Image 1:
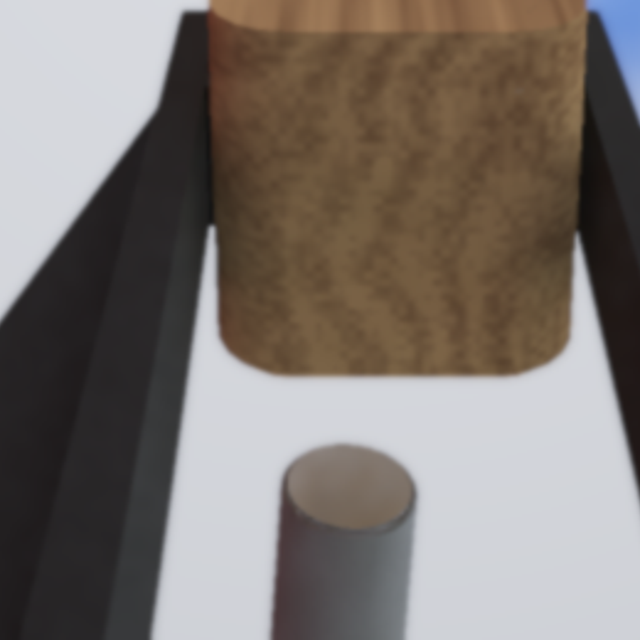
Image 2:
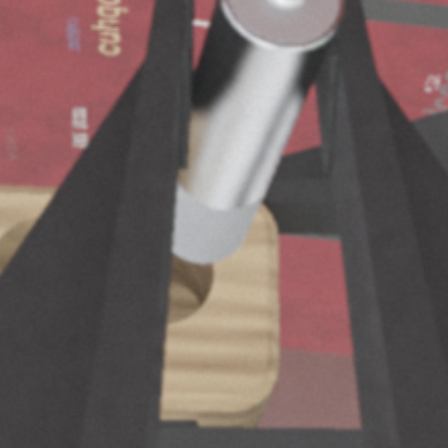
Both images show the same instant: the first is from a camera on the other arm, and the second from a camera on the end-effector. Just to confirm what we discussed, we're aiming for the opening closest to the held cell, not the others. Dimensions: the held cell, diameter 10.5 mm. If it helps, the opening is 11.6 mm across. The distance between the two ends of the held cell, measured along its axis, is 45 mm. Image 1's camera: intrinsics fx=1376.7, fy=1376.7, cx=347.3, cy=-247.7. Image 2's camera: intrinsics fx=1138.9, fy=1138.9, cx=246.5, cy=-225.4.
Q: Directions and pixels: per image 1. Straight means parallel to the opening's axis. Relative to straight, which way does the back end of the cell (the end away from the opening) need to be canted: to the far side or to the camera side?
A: Far side
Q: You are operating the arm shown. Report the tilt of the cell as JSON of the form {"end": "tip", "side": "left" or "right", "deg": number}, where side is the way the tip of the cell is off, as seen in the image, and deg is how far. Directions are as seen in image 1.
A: {"end": "tip", "side": "right", "deg": 4}
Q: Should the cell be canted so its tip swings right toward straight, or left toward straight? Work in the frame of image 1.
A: Left
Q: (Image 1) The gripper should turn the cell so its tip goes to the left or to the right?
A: So the tip goes to the left.
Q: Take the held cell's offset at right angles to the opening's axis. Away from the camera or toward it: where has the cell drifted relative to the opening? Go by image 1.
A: Toward it
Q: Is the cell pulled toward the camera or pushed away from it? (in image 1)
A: pulled
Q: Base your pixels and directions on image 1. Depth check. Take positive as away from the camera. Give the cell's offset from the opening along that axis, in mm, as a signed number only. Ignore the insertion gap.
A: -3.5
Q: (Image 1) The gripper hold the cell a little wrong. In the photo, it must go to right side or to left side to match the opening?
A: Right side
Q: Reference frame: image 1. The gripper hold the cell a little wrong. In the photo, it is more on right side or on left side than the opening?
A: Left side
